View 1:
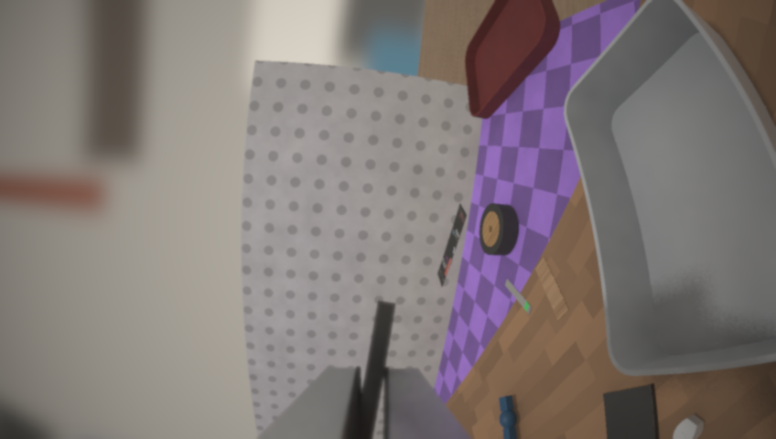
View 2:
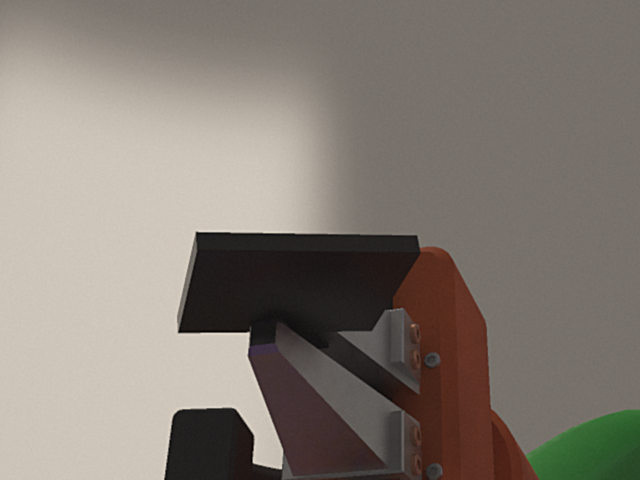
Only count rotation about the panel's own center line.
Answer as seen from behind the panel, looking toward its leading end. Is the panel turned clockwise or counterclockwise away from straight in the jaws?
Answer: clockwise
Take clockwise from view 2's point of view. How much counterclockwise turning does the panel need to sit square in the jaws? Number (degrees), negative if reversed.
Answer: -9
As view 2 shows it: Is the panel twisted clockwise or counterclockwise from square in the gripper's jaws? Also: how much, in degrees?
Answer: 9° counterclockwise
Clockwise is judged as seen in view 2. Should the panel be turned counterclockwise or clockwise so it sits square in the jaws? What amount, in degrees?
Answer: 9° clockwise
